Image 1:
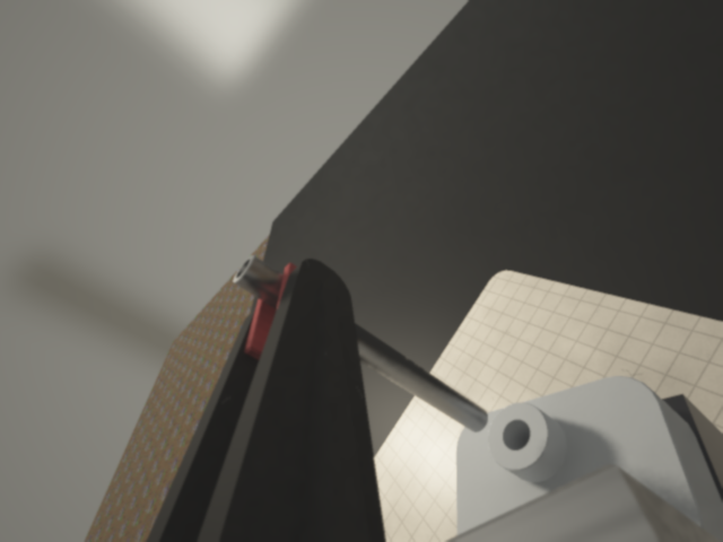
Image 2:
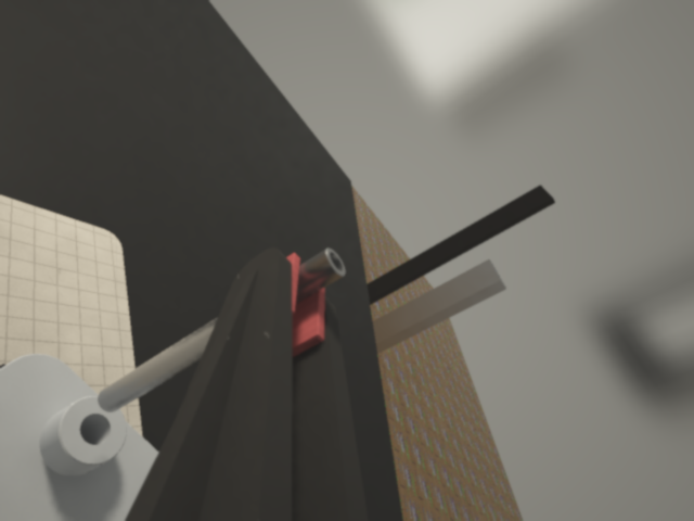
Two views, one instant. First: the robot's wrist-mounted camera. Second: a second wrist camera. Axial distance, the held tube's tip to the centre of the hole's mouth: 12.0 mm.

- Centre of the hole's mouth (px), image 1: (516, 434)
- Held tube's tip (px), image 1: (477, 419)
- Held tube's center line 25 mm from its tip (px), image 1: (422, 384)
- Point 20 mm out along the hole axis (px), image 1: (475, 408)
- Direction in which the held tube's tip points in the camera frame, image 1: [0.73, 0.54, 0.41]
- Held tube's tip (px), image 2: (110, 399)
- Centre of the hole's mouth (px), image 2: (95, 428)
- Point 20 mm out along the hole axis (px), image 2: (137, 404)
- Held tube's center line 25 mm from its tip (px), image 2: (166, 365)
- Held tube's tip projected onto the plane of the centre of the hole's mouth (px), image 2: (85, 414)
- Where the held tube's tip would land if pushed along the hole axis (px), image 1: (501, 434)

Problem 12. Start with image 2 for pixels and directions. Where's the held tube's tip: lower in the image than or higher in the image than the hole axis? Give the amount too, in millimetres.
5.4 mm higher

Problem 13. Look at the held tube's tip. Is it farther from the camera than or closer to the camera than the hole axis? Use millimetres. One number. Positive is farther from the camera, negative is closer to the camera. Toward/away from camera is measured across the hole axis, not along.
-0.5

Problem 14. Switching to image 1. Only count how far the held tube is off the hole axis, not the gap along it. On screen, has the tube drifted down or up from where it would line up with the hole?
Down
